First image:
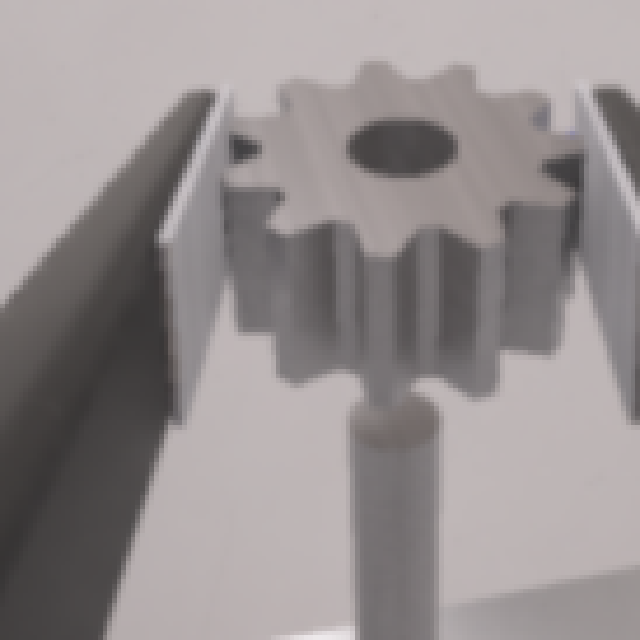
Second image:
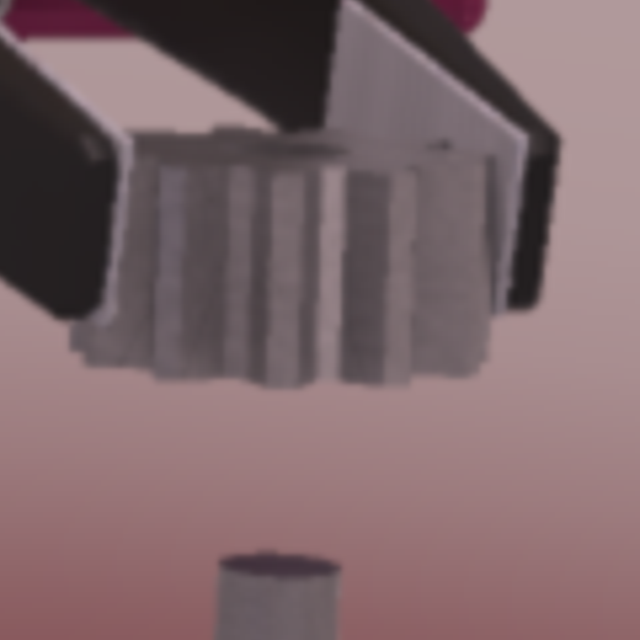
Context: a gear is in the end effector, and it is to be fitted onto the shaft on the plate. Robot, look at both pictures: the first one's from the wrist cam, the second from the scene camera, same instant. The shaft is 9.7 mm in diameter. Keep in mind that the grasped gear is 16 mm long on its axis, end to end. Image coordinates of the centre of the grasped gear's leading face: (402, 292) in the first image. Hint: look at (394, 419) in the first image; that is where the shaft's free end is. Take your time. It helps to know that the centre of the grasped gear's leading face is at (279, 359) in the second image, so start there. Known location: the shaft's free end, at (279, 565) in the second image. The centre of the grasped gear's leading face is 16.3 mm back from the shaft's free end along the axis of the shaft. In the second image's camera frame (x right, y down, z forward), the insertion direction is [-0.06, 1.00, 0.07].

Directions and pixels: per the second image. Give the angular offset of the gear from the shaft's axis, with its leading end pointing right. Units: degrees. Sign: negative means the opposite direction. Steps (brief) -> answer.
Leading end at (279, 359)
10 mm back along its center line: (284, 232)
If it were straight, that would be at (286, 232)
The difference has a component of 2.8 px left
At about 12.82 px/mm, that's 2.8 / 12.82 = 0.2 mm
Its rear end leans asin(0.2 / 10) = 1° that way, so its leading end points right
Answer: 1

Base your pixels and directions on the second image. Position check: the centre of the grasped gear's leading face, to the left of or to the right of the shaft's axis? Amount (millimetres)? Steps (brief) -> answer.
Leading end at (279, 359), shaft at (279, 565)
Gap along the axis ≈ 16.3 mm
Pushed straight on, it lands at (268, 565)
Its miss has a component of 11.8 px left
Scale that way ≈ 12.79 px/mm
Offset = 11.8 / 12.79 = 0.9 mm
Answer: 0.9 mm left

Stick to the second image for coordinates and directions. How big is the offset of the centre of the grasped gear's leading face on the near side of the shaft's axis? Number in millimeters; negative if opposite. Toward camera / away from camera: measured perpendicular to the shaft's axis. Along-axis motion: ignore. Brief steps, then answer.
The second image: leading end at (279, 359), shaft at (279, 565)
The first image: leading end at (402, 292), shaft at (394, 419)
Let g be the gap along the axis, d the offset away from the second image's camera, and s the offset to the right in the second image
s ≈ -0.9 mm
In the second image it looks 16.0 mm out along the axis: 0.98 g + 0.19 d = 16.0
In the first image it looks 12.1 mm out along the axis: 0.75 g - 0.6 d + 0.27 s = 12.1
Solving: g = 16.4 mm, d = -0.1 mm
Answer: 0.1
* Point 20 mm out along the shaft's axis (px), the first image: (392, 258)
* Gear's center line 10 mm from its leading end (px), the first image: (402, 206)
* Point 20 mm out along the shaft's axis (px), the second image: (294, 312)
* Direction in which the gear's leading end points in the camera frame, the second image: [-0.04, 1.00, 0.03]
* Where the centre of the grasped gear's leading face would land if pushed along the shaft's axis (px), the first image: (403, 421)
